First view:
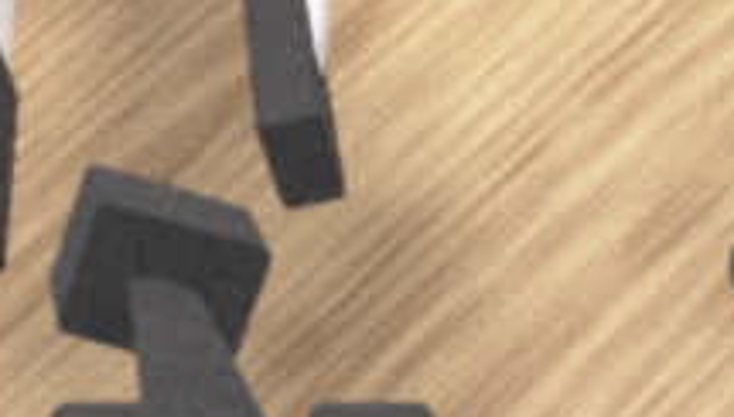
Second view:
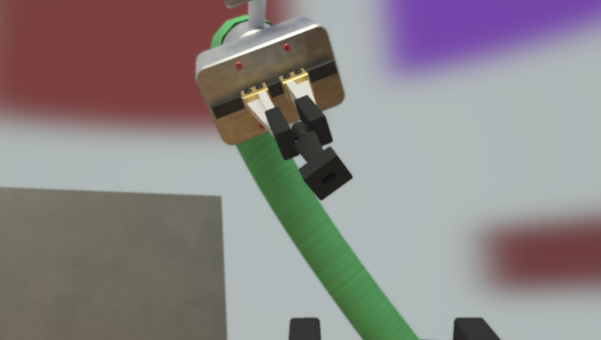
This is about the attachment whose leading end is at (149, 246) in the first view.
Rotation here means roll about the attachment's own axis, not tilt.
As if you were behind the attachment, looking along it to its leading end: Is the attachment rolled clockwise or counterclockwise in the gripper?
Clockwise
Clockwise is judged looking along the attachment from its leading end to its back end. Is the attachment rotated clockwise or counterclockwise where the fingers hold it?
Counterclockwise
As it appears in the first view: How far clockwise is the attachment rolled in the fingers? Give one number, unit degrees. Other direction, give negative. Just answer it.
17
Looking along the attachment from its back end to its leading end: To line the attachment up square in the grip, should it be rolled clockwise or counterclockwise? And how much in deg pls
Counterclockwise, 17°
